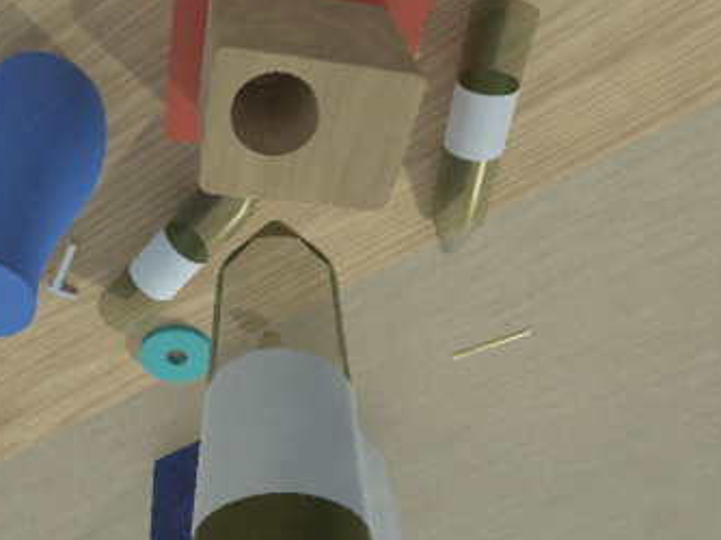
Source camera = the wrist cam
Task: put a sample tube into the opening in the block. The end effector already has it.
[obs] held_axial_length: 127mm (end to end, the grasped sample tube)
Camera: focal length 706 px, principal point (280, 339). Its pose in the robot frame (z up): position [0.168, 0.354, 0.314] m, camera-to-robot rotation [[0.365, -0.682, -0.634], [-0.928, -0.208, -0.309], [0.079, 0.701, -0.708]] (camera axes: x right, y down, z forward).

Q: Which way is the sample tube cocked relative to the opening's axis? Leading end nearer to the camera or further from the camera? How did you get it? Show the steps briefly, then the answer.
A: Leading end at (275, 232)
50 mm back along its center line: (278, 358)
If it were straight, that would be at (293, 374)
The difference has a component of 17.1 px nearer to the camera
At about 3.3 px/mm, that's 17.1 / 3.3 = 5.2 mm
Its tail end leans asin(5.2 / 50) = 6° that way, so its leading end points further from the camera
So: Further
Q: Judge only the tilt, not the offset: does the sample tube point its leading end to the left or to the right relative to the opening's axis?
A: Right
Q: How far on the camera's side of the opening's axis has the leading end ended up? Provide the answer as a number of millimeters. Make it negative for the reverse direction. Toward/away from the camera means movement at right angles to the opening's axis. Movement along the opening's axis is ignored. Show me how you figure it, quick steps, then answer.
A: Leading end at (275, 232), opening at (275, 115)
Gap along the axis ≈ 73.5 mm
Pushed straight in, it lands at (259, 101)
Its miss has a component of 16.9 px nearer to the camera
Scale that way ≈ 2.8 px/mm
Offset = 16.9 / 2.8 = 6.0 mm
So: 6.0
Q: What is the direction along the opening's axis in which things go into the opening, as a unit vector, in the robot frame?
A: [0.00, 0.00, -1.00]
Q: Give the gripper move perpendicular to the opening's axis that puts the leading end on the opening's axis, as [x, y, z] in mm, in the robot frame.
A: [-3.2, -6.8, 0.0]
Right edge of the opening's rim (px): (319, 109)
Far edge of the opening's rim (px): (280, 155)
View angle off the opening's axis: 27°
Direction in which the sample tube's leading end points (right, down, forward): [-0.02, -0.63, 0.78]
